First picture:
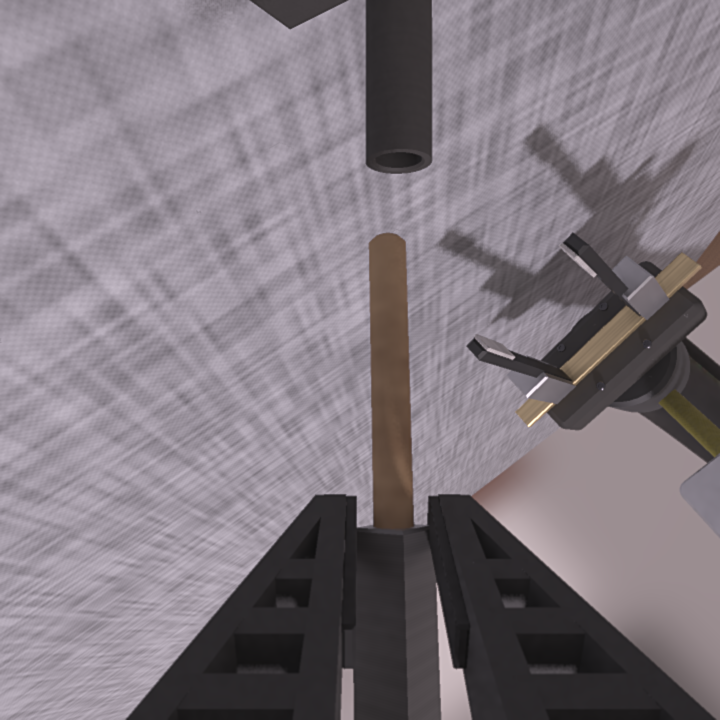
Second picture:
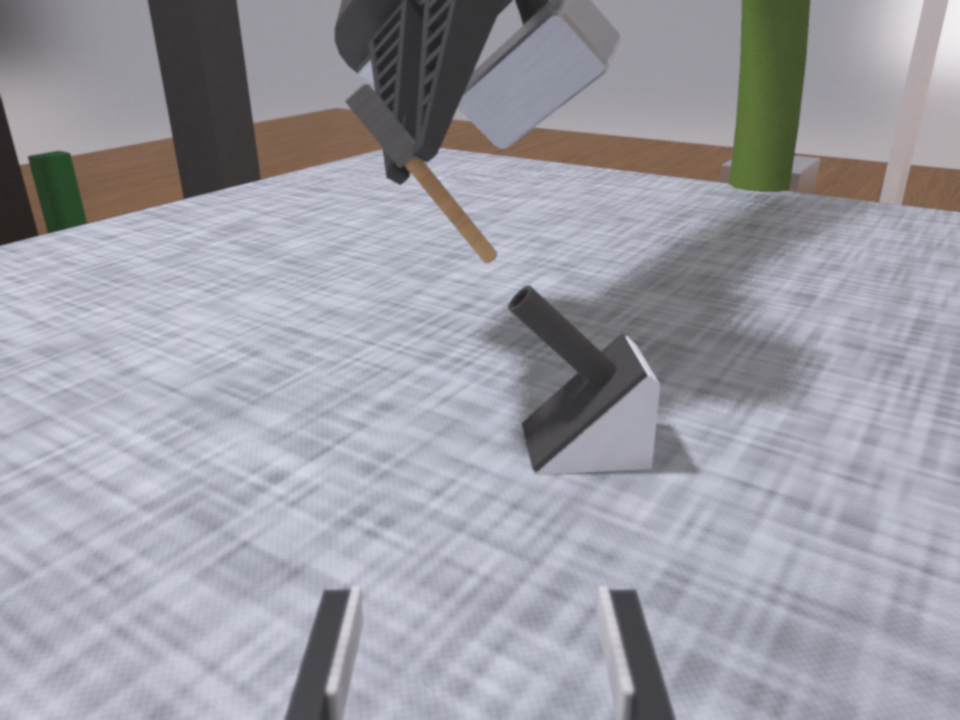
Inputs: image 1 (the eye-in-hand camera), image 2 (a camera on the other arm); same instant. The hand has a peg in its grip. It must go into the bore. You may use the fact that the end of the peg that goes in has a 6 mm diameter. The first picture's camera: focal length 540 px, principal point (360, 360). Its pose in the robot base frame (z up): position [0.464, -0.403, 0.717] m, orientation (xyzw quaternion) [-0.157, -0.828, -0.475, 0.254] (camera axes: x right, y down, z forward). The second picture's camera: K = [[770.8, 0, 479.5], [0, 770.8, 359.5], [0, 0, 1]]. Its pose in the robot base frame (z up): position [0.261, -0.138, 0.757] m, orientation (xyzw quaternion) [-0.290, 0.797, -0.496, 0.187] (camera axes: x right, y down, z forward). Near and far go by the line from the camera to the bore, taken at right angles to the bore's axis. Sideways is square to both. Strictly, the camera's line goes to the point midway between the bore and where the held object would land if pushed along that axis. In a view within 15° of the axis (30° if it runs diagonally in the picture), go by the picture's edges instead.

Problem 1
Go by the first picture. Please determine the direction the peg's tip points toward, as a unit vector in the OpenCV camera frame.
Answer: [-0.01, -0.98, 0.19]
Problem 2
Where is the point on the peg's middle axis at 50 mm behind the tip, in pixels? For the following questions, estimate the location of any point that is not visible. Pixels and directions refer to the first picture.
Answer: (394, 567)
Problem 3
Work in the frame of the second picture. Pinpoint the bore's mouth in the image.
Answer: (519, 297)
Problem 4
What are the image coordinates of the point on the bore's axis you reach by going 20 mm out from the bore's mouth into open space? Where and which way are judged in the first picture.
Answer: (398, 277)
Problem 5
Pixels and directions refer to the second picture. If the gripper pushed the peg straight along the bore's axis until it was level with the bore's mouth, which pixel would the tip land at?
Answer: (521, 286)
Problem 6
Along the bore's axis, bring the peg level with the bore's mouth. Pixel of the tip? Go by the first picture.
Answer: (387, 146)
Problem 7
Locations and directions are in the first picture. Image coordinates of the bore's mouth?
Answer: (398, 162)
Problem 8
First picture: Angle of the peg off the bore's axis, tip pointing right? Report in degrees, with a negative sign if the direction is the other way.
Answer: -1
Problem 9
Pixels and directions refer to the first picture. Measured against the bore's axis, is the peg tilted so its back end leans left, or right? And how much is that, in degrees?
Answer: Right, 1°
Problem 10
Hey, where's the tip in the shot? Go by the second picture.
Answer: (492, 259)
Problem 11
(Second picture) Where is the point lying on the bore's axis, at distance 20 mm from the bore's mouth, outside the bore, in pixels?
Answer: (479, 260)
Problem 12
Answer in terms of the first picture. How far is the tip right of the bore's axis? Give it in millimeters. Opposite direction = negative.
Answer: -1.9
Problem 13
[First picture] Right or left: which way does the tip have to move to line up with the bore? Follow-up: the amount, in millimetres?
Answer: Right, 1.9 mm
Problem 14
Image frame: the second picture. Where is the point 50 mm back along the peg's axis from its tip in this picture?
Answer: (399, 145)
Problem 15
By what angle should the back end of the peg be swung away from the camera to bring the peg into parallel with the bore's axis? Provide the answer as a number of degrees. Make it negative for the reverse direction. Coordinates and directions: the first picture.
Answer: 10
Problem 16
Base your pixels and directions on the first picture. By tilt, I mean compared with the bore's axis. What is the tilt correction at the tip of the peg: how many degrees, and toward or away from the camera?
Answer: 10° toward the camera
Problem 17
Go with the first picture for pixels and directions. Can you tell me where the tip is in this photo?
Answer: (387, 237)
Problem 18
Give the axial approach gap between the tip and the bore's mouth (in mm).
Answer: 14.7 mm
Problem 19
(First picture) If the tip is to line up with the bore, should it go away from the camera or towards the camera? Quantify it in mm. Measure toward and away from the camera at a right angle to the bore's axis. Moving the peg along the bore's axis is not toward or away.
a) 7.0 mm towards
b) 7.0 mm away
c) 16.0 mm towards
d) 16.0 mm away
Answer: b
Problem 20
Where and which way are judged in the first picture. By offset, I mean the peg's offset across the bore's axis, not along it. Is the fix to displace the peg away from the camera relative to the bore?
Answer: Yes
